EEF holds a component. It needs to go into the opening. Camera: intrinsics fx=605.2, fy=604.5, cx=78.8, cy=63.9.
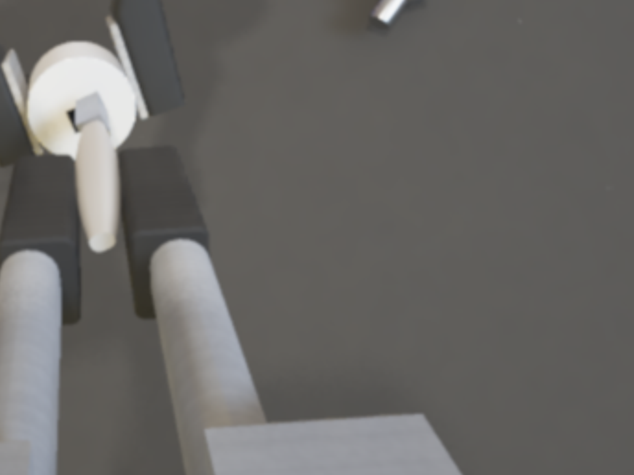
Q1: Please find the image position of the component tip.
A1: [91, 105]
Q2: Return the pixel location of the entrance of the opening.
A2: [82, 117]
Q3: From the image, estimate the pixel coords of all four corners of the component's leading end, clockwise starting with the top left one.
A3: [75, 99], [97, 90], [107, 110], [86, 120]
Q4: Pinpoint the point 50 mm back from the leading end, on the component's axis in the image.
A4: [101, 230]
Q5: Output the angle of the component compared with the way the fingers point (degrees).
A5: 0.0°
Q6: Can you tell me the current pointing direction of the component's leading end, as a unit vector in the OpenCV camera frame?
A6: [-0.01, -0.30, 0.95]
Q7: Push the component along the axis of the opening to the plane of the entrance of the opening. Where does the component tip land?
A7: [90, 99]
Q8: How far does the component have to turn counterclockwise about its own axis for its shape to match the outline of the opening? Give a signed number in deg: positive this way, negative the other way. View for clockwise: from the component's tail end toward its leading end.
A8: -3.4
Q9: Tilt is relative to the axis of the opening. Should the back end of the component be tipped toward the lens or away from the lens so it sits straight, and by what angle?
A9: Toward the lens, 2.3°
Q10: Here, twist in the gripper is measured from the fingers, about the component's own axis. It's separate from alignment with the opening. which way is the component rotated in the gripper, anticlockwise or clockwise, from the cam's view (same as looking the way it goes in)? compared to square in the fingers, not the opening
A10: anticlockwise
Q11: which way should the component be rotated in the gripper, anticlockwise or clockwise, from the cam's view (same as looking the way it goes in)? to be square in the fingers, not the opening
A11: clockwise
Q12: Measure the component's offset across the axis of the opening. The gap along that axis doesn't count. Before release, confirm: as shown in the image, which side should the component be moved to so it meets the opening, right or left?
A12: Left
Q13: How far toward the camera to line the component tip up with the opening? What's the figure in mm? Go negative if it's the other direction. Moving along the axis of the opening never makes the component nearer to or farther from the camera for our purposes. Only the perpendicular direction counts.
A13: -4.2
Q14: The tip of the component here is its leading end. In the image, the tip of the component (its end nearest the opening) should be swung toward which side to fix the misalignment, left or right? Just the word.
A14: left
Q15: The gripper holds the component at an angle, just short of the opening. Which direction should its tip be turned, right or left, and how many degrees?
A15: Left, 2.6 degrees
